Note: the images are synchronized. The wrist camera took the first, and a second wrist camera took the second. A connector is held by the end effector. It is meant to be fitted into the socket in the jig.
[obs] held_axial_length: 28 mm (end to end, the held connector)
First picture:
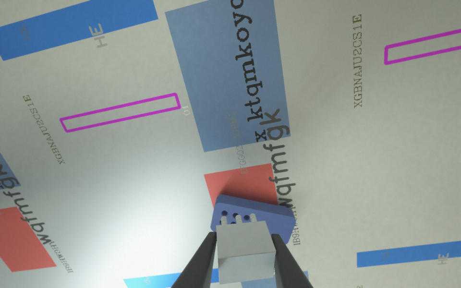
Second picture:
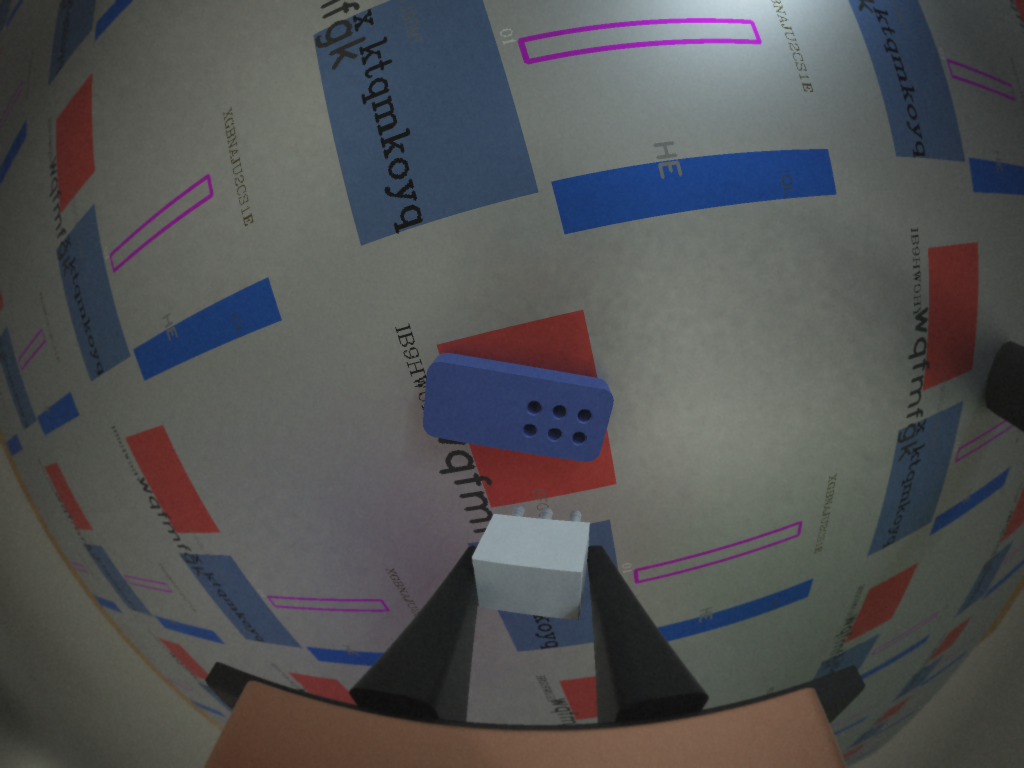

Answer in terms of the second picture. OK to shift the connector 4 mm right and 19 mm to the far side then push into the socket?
No. That move goes the wrong way. Tilt the connector's rear end 10° right and 4° to the far side, pivoting on its leading end. Twist it 12° clockwise, as seen from its rear end. Shift the connector 4 mm right and 19 mm to the near side. Then push it straight in.
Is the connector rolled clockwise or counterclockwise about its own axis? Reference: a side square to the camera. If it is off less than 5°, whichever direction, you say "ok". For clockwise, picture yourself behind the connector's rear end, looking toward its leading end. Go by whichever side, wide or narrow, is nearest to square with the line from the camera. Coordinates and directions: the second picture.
counterclockwise
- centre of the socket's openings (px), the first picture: [234, 220]
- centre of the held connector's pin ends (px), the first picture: [238, 222]
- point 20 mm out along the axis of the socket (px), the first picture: [232, 241]
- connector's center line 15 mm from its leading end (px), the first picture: [242, 244]
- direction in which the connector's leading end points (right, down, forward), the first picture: [-0.13, -0.39, 0.91]
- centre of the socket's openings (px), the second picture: [557, 423]
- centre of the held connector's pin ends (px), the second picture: [547, 524]
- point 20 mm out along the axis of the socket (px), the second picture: [559, 455]
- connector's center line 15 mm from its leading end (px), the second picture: [537, 557]
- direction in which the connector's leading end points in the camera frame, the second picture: [0.23, -0.29, 0.93]
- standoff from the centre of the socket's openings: 25 mm
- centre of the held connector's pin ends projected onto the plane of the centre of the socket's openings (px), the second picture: [546, 476]
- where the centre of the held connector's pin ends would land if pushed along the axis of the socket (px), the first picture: [239, 196]
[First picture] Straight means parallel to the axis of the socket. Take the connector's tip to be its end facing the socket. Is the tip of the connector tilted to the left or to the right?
The tip is tilted to the left.
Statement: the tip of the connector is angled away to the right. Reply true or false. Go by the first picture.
false
